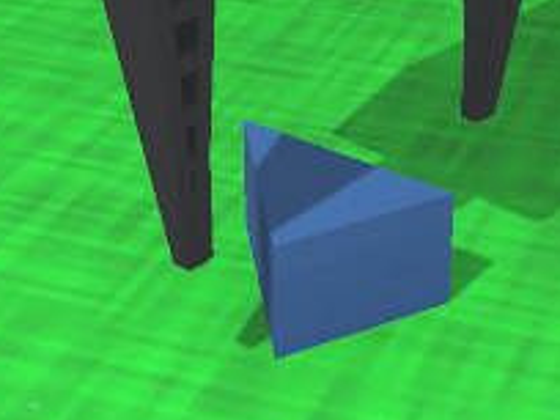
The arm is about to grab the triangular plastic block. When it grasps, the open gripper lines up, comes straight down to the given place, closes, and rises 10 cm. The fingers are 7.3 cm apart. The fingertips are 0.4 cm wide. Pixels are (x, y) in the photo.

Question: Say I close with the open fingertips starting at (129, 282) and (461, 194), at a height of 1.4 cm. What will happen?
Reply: It's held firmly, and lifts cleanly.
